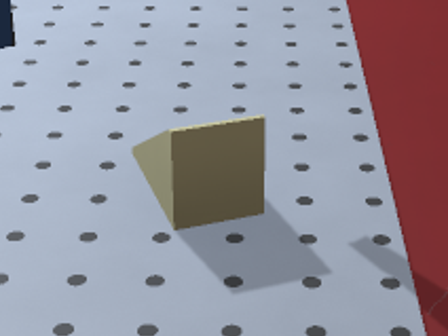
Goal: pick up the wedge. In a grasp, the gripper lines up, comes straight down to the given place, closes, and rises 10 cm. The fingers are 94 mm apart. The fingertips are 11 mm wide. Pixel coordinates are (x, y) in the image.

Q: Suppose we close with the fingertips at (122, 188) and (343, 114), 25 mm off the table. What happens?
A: It's held firmly, and lifts cleanly.
